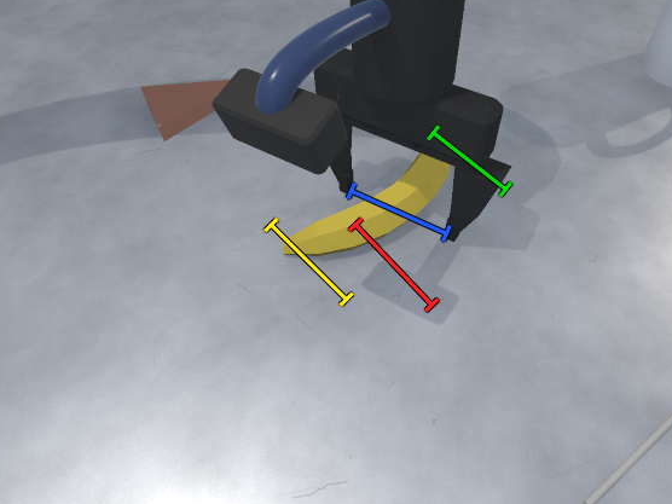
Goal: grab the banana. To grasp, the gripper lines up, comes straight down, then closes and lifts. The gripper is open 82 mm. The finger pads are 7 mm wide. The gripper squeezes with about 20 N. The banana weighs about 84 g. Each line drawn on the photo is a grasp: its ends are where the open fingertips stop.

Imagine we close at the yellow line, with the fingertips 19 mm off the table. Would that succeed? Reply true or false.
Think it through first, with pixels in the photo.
Open fingertips: (271, 224) and (346, 299)
Way in: clear.
Between the pads: nothing. They close 6 mm short of it.
Answer: false
